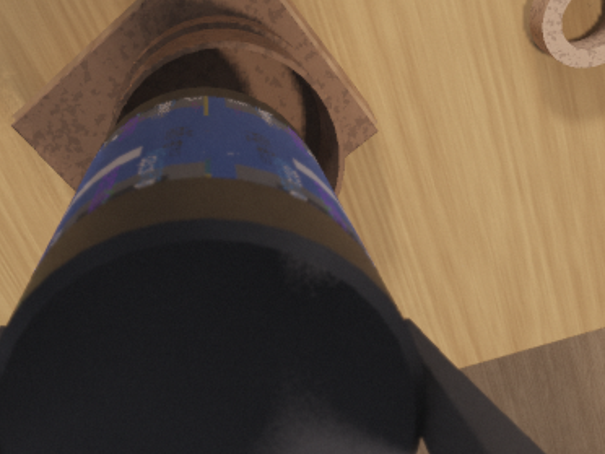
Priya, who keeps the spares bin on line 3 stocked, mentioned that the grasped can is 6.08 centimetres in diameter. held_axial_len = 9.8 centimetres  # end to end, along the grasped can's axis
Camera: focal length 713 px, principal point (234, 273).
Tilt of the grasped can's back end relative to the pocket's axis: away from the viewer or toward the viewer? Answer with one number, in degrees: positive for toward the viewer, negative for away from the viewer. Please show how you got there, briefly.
If it were straight, the grasped can would be seen about 19° from end-on
It's seen about 19° from end-on
Its back end leans 19 - 19 = 0°
Final answer: 0
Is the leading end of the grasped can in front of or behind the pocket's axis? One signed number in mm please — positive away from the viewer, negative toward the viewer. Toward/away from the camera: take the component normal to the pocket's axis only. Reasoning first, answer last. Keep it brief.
Leading end at (205, 204), pocket at (225, 167)
Gap along the axis ≈ 27.9 mm
Pushed straight in, it lands at (204, 174)
Its miss has a component of 5.6 px away from the viewer
Scale that way ≈ 3.28 px/mm
Offset = 5.6 / 3.28 = 1.7 mm
Final answer: 1.7
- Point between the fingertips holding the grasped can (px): (207, 339)
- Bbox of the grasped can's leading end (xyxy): [96, 94, 313, 301]
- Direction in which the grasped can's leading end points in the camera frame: [-0.04, -0.41, 0.91]
